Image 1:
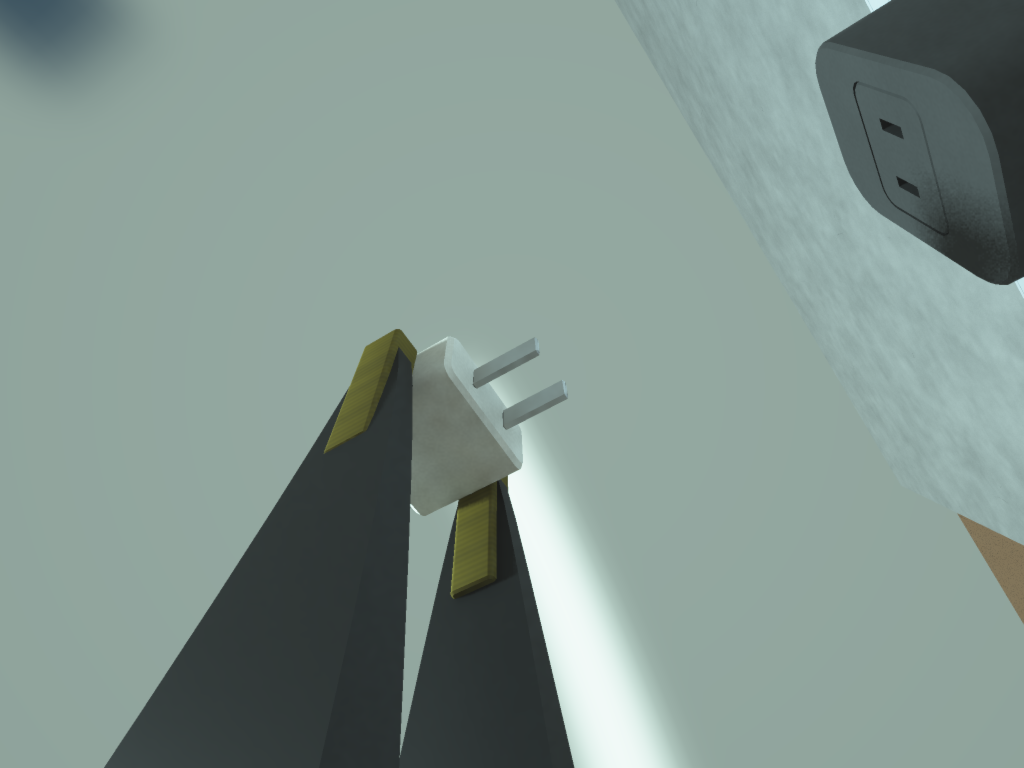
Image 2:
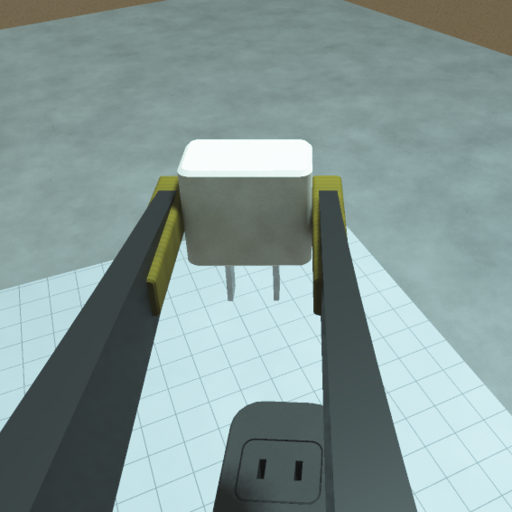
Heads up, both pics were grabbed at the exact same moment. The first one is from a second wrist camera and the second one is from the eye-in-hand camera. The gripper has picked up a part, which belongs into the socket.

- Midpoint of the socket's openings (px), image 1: (899, 158)
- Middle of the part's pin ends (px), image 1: (552, 367)
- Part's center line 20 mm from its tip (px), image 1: (476, 407)
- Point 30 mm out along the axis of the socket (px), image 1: (749, 242)
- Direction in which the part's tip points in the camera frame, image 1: [0.86, -0.45, -0.24]
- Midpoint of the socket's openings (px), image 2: (279, 469)
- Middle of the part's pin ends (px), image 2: (254, 294)
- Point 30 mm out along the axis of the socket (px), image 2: (276, 411)
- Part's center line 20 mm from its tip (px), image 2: (251, 236)
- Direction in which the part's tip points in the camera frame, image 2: [-0.01, 0.87, 0.50]
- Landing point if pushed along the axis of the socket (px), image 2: (268, 464)
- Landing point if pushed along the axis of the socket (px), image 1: (900, 174)
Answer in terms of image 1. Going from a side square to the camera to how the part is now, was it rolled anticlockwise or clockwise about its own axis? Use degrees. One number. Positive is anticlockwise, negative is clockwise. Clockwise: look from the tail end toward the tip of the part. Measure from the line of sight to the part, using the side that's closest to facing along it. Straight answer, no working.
-27
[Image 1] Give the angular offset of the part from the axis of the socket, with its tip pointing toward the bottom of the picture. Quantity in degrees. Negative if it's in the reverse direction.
1
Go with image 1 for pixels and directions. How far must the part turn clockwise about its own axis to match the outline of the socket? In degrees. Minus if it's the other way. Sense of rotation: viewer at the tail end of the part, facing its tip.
4
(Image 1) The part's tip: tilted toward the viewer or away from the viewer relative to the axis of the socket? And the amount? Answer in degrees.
0 degrees
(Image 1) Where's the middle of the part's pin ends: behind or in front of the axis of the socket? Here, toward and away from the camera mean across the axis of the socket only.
Behind
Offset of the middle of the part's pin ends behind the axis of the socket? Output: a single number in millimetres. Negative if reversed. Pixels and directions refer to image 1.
3.6
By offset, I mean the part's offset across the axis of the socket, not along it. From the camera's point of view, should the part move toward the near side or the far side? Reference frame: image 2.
Toward the near side.
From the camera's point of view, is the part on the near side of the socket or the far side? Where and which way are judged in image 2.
The far side.
